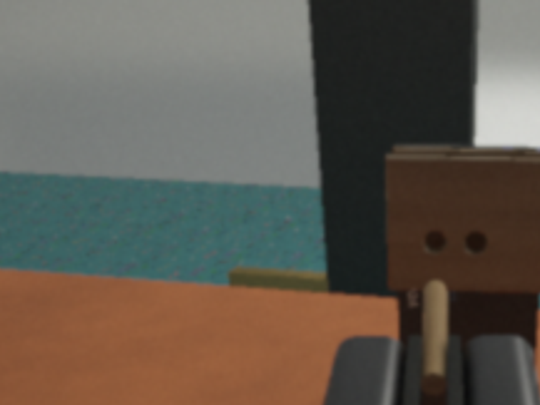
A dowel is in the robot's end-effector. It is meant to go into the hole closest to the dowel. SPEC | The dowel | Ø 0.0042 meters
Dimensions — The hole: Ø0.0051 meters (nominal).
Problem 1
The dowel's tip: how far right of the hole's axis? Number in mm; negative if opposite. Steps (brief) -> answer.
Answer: Tip at [435, 290], hole at [434, 241]
Gap along the axis ≈ 30.3 mm
Pushed straight in, it lands at [444, 249]
Its miss has a component of 11.3 px right
Scale that way ≈ 4.29 px/mm
Offset = 11.3 / 4.29 = 2.6 mm
Answer: 2.6

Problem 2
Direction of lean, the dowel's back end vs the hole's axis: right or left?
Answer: Right

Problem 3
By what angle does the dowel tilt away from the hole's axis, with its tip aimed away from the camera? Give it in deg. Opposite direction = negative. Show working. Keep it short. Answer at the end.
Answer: Tip at [435, 290]
30 mm back along its center line: [433, 373]
If it were straight, that would be at [422, 351]
The difference has a component of 19.7 px away from the camera
At about 5.73 px/mm, that's 19.7 / 5.73 = 3.4 mm
Its back end leans asin(3.4 / 30) = 7° that way, so its tip points towards the camera
Answer: -7

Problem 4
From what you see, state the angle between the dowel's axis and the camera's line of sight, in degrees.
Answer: 26 degrees

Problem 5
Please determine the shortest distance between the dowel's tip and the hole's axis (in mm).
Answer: 2.9 mm
